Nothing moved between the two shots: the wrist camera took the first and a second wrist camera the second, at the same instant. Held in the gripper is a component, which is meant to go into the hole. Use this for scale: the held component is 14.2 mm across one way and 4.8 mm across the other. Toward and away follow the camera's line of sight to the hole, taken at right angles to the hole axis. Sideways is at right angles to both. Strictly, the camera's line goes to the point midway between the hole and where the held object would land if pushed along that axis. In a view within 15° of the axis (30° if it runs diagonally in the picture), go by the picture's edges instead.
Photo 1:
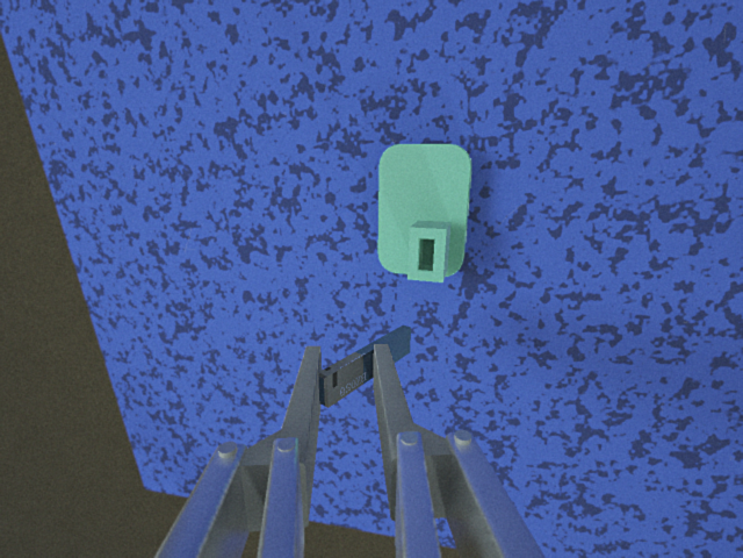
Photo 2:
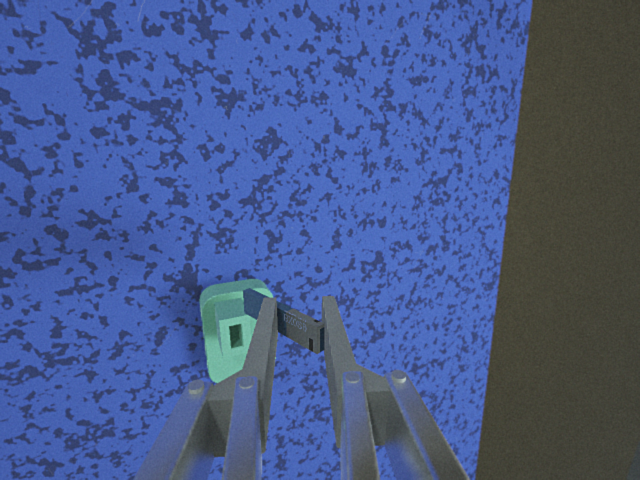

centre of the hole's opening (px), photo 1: [426, 255]
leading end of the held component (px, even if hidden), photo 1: [407, 338]
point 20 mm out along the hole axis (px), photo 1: [420, 263]
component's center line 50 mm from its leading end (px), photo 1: [339, 380]
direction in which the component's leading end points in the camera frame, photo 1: [0.61, -0.24, 0.75]
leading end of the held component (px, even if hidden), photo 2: [246, 300]
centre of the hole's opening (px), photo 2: [236, 336]
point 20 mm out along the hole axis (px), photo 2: [241, 353]
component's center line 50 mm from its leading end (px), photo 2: [306, 331]
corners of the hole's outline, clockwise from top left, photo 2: [229, 326], [241, 324], [242, 346], [231, 349]
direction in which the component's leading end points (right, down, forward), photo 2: [-0.75, -0.20, 0.64]
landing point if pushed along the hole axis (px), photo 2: [238, 283]
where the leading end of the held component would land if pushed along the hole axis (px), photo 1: [416, 319]
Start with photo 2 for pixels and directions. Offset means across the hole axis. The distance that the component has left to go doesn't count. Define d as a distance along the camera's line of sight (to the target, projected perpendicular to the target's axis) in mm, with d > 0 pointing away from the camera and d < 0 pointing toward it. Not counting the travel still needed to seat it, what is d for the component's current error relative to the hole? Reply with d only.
-35.7
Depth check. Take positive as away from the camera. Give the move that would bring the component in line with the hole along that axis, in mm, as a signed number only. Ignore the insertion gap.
+35.7
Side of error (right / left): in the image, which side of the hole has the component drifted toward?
Right
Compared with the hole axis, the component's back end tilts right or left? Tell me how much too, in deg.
right, 22°
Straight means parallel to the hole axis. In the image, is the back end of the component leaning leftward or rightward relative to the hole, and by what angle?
Rightward, 22°
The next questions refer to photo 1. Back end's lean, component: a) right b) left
b
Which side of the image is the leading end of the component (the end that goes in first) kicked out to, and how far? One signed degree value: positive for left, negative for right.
-21°
